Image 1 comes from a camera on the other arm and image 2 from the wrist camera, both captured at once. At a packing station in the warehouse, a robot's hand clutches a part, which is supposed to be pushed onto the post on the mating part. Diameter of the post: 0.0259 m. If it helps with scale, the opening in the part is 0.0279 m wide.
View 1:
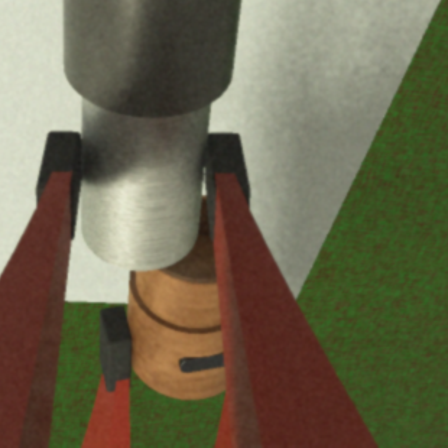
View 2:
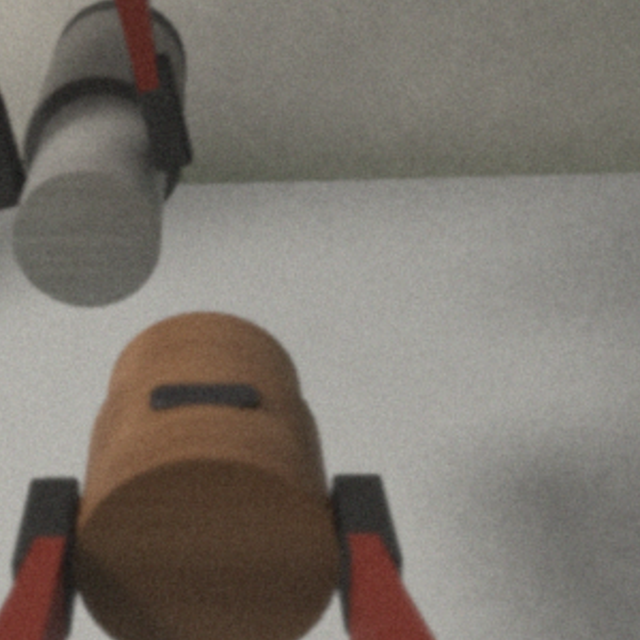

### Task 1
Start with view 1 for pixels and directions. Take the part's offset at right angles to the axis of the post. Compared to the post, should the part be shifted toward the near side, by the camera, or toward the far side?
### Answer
Toward the near side, 21.8 mm.

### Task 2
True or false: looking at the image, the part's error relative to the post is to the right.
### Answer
True

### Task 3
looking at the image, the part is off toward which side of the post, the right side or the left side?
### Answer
the right side
